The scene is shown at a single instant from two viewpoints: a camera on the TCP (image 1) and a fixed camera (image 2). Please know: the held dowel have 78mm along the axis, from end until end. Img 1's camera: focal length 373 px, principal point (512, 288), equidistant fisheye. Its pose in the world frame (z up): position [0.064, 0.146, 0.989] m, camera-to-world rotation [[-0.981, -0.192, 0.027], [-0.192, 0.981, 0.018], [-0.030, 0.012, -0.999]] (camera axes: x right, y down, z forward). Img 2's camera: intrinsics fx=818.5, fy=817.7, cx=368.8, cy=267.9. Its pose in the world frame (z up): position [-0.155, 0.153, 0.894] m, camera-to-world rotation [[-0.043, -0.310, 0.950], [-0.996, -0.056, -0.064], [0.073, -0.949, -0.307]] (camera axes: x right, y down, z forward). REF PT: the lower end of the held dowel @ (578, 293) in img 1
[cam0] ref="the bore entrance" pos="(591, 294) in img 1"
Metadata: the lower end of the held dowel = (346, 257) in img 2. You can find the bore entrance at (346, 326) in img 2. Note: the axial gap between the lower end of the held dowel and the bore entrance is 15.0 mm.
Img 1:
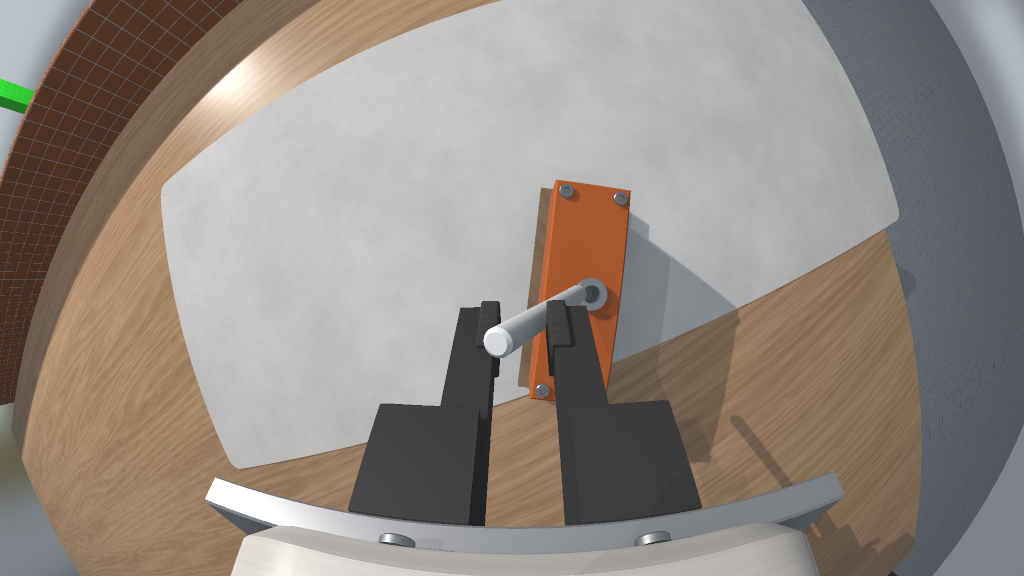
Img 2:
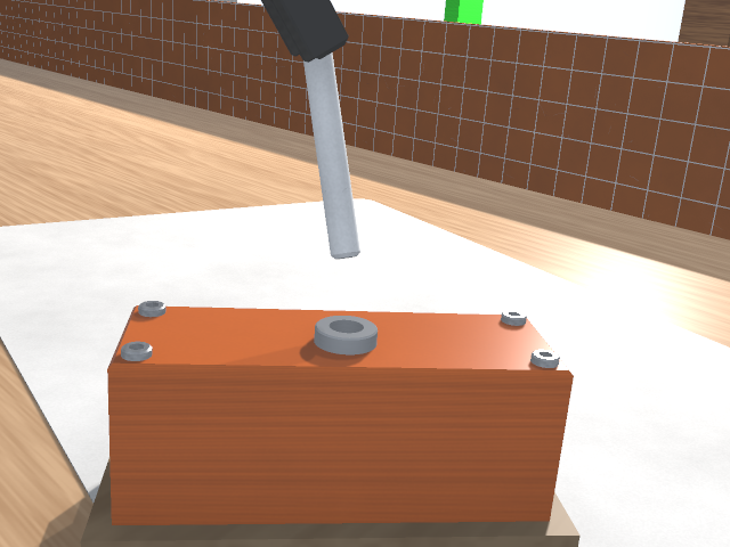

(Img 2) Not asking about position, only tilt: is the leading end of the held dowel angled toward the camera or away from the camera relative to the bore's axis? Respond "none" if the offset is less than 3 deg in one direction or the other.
toward
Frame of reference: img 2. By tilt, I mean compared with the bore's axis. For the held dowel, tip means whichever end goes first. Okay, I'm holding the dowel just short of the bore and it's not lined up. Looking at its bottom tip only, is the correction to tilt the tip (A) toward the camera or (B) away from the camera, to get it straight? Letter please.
B
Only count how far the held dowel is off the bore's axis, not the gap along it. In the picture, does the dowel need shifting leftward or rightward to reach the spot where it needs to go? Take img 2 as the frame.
It needs shifting rightward.
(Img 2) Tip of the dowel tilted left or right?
Right
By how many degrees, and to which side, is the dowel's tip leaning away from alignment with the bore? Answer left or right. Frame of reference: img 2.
12 degrees, right
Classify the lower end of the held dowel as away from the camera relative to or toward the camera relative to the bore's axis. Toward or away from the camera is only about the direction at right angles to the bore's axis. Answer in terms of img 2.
away
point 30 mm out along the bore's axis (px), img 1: (605, 296)
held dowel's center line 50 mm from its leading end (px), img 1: (537, 318)
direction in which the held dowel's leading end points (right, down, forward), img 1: [0.41, -0.13, 0.90]
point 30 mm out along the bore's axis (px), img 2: (354, 207)
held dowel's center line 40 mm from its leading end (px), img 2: (324, 100)
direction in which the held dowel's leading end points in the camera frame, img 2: [0.14, 0.99, -0.04]
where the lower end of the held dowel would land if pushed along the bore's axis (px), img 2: (342, 313)
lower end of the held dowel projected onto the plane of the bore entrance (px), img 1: (573, 292)
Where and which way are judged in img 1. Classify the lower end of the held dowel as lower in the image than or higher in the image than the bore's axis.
higher
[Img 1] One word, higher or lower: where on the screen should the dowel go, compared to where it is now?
lower
